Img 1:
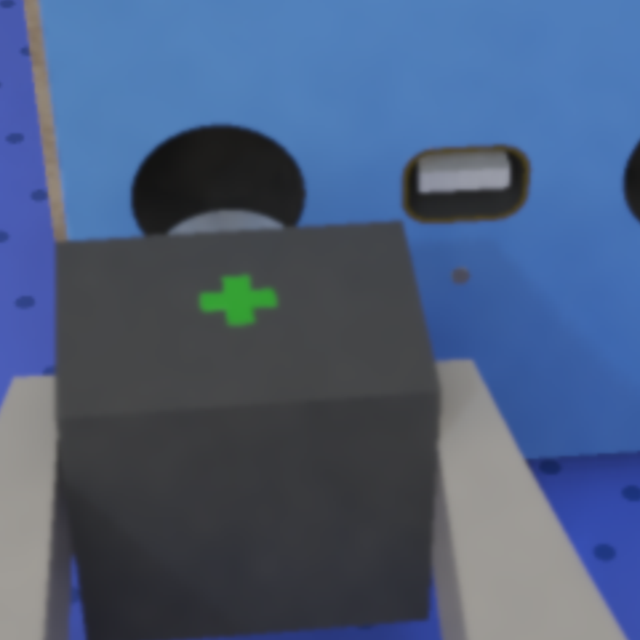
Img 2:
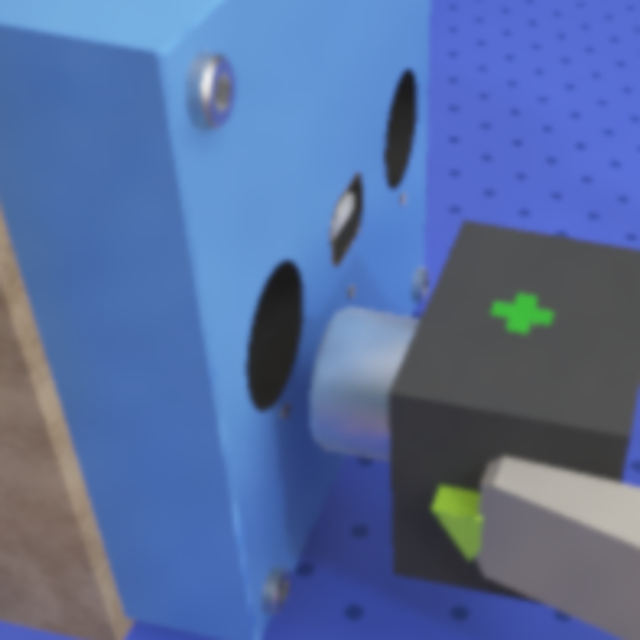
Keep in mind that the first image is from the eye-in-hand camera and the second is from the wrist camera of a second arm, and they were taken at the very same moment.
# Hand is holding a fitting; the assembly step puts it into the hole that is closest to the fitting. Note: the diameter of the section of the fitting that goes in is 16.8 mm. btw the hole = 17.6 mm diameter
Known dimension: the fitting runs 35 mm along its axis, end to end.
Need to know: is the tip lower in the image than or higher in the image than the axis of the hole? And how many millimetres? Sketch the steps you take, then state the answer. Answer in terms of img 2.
Tip at [333, 377], hole at [276, 336]
Gap along the axis ≈ 6.3 mm
Pushed straight in, it lands at [281, 366]
Its miss has a component of 29.2 px down in the image
Scale that way ≈ 8.69 px/mm
Offset = 29.2 / 8.69 = 3.4 mm
So: 3.4 mm lower

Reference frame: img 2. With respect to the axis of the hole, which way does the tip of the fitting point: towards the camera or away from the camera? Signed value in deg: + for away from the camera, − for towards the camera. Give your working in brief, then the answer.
If it were straight, the fitting would be seen about 74° from end-on
It's seen about 74° from end-on
Its back end leans 74 - 74 = 0°
So: 0

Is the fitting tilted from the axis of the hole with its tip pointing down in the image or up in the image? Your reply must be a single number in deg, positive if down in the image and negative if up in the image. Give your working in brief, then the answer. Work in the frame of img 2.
Tip at [333, 377]
30 mm back along its center line: [586, 424]
If it were straight, that would be at [585, 429]
The difference has a component of 5.0 px up in the image
At about 8.78 px/mm, that's 5.0 / 8.78 = 0.6 mm
Its back end leans asin(0.6 / 30) = 1° that way, so its tip points down in the image
So: 1

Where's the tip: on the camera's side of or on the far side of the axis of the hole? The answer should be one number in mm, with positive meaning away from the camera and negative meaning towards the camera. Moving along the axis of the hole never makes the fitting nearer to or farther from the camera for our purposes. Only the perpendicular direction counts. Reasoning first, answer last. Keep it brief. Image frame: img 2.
Img 2: tip at [333, 377], hole at [276, 336]
Img 1: tip at [228, 276], hole at [218, 198]
Let g be the gap along the axis, d the offset away from img 2's camera, and s the offset downward in img 2
s ≈ 3.4 mm
In img 2 it looks 7.1 mm out along the axis: 0.95 g + 0.32 d = 7.1
In img 1 it looks 0.2 mm across the axis (right is positive): 0.71 d - 0.7 s = 0.2
Solving: g = 6.2 mm, d = 3.6 mm
So: 3.6
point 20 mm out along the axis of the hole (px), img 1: [230, 327]
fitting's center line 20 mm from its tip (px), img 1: [242, 410]
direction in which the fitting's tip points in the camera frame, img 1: [-0.12, -0.68, 0.72]
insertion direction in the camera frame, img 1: [-0.11, -0.70, 0.71]
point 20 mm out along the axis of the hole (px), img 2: [447, 370]
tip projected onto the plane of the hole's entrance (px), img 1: [224, 237]
